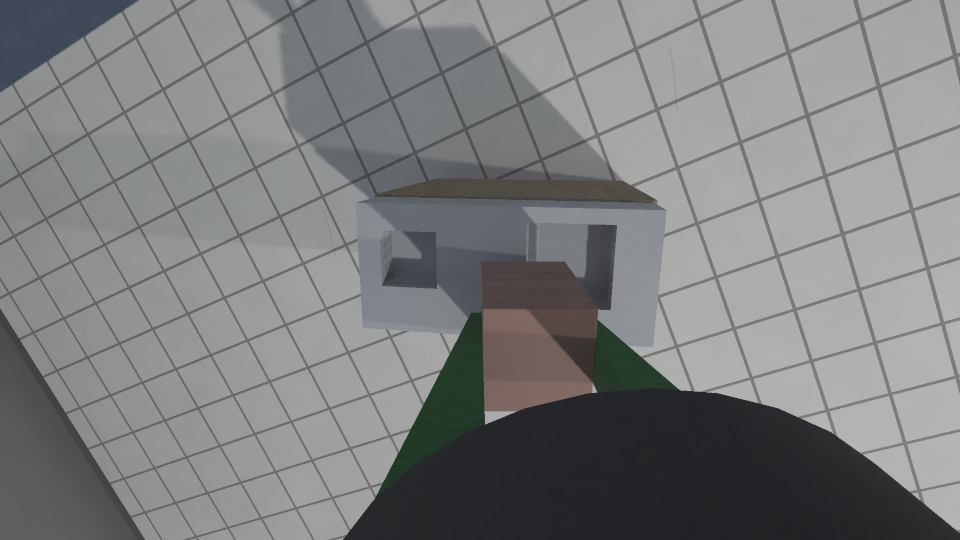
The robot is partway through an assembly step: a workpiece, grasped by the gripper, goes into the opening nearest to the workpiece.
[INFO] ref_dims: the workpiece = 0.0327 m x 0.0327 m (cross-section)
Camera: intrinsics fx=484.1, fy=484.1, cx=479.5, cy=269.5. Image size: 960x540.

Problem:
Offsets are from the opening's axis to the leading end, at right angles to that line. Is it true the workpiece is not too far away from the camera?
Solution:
No
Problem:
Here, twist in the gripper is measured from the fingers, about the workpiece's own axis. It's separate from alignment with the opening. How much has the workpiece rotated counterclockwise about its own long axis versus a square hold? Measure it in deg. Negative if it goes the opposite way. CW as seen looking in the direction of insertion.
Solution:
0
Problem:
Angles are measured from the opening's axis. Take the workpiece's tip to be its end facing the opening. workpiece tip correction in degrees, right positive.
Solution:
10
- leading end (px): (521, 301)
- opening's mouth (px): (569, 266)
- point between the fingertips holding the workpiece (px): (529, 328)
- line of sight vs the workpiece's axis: 20 degrees
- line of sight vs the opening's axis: 14 degrees
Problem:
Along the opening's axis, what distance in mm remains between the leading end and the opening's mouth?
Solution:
Unclear when looking along the axis: roughly 0 to 20 mm. A side view would help.
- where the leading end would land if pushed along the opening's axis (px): (522, 297)
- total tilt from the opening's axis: 10 degrees
